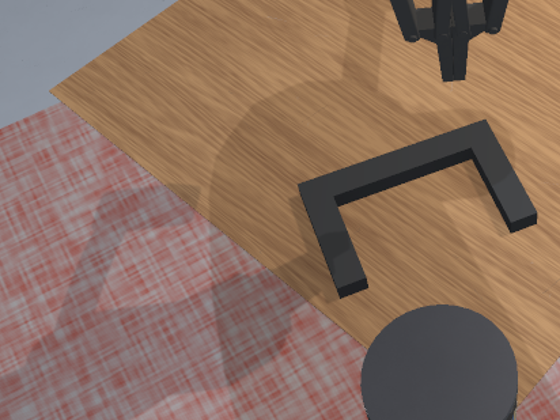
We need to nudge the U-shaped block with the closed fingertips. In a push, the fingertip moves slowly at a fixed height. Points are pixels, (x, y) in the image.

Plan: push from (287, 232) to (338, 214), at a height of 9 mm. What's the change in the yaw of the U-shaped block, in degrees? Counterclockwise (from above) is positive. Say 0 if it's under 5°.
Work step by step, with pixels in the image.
In the image, it goes mostly right.
The center of mass is at (410, 190).
The push's line passes through the center of mass.
Pushing right, through the center of mass, slides it with almost no turn.
Answer: 0
